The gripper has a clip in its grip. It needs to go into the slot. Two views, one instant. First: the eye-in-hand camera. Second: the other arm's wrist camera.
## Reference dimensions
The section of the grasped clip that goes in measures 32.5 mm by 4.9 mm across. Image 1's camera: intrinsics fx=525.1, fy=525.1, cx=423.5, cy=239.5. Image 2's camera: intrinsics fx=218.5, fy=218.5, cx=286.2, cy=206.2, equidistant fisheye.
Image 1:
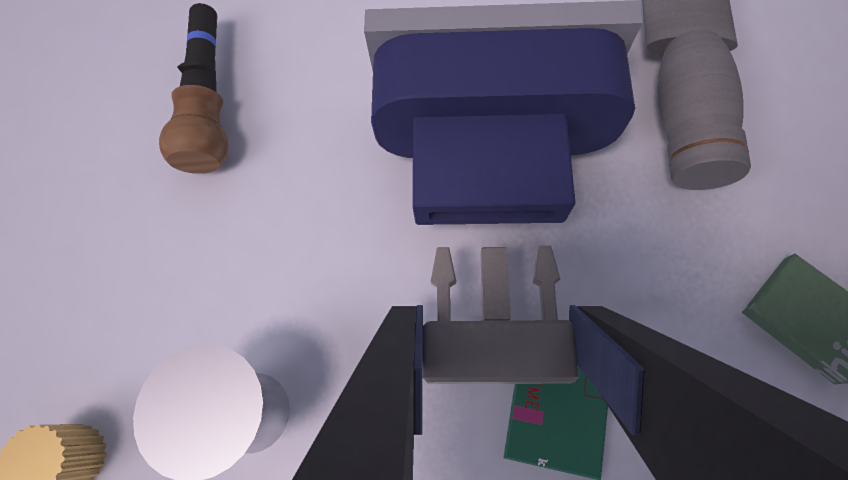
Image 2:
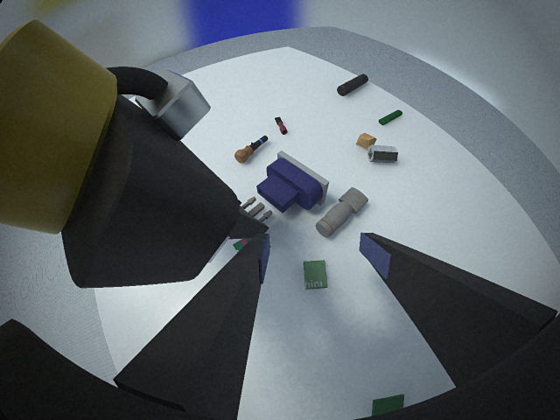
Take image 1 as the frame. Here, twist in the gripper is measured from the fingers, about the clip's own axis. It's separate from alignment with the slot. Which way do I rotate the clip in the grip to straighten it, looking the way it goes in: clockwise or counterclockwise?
clockwise
